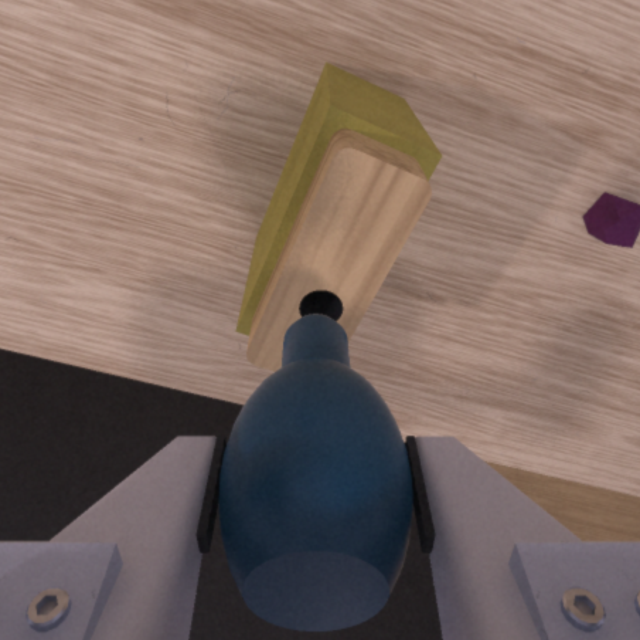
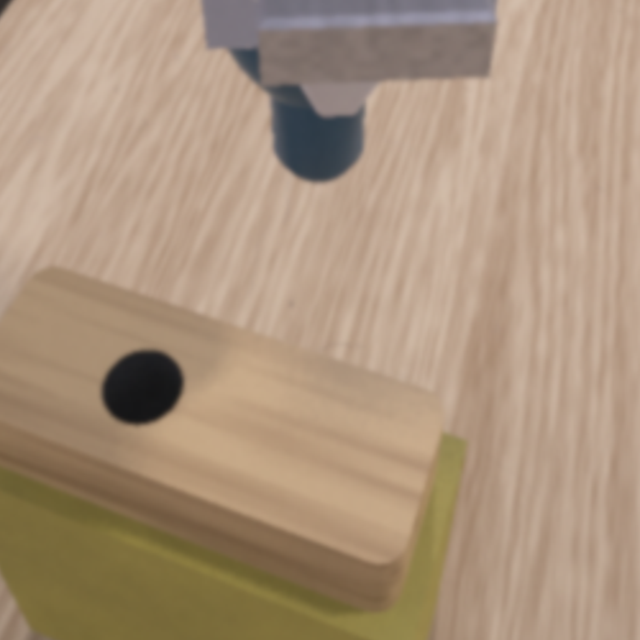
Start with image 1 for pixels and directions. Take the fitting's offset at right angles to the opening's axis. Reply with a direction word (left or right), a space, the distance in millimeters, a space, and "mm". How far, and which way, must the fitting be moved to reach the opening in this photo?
right 1.6 mm
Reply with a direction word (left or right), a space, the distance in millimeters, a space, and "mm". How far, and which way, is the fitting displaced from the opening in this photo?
left 1.6 mm
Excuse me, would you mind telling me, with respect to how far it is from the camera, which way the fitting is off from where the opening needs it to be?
Too near the camera
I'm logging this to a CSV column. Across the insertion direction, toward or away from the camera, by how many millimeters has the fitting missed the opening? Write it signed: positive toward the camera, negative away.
36.1
